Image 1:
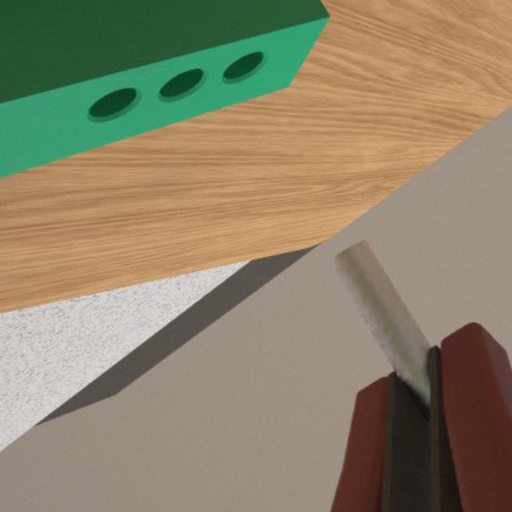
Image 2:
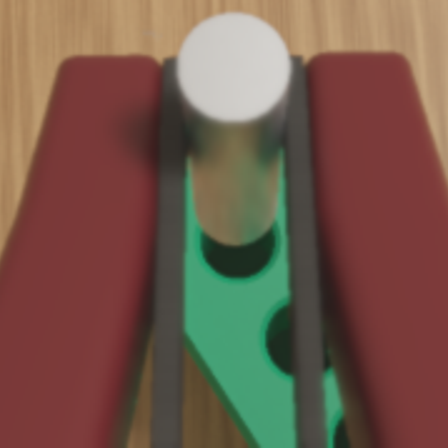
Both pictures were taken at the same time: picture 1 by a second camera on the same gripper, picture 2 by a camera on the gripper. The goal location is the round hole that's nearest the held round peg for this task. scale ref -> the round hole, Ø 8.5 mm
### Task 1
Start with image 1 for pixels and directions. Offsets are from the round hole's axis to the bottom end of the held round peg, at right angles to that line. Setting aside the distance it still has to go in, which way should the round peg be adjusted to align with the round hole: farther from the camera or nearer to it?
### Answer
Farther
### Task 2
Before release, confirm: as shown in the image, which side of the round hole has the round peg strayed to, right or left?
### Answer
Left
